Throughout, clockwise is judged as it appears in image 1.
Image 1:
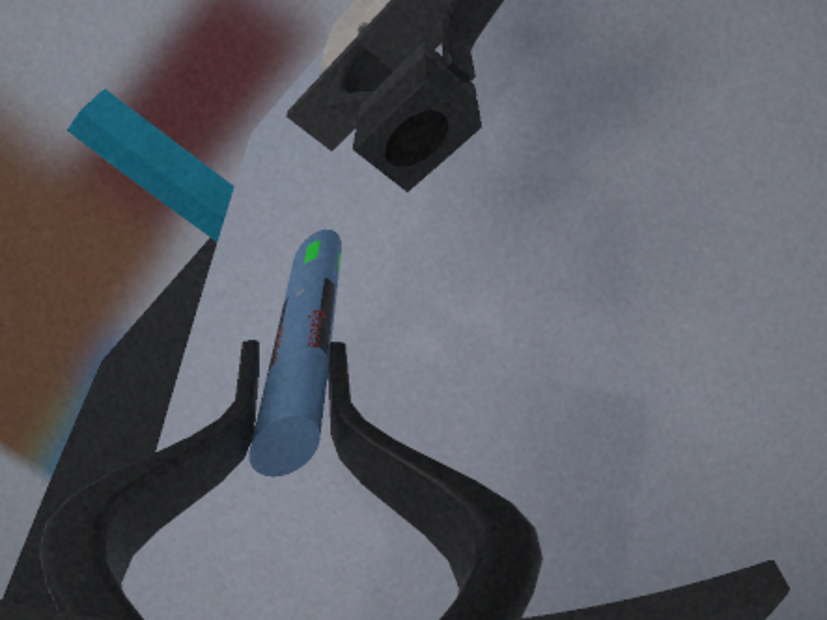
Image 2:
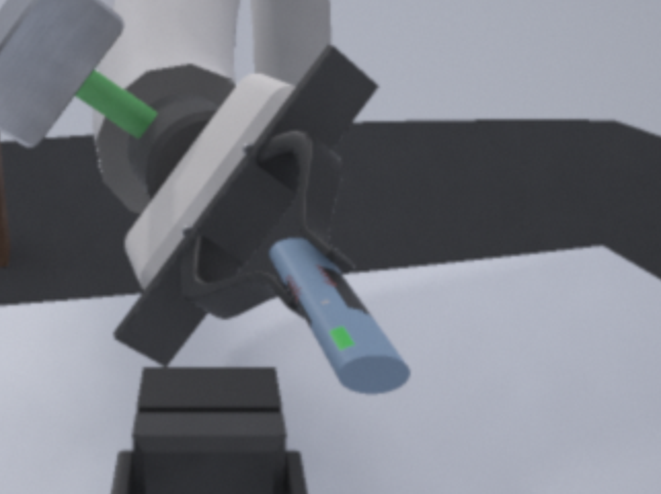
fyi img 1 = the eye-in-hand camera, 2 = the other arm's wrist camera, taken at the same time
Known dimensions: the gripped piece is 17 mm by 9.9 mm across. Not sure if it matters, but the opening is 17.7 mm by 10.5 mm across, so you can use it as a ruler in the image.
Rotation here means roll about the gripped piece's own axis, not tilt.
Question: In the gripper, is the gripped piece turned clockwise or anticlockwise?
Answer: Clockwise
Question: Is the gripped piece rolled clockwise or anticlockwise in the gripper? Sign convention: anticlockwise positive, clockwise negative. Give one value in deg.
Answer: -26
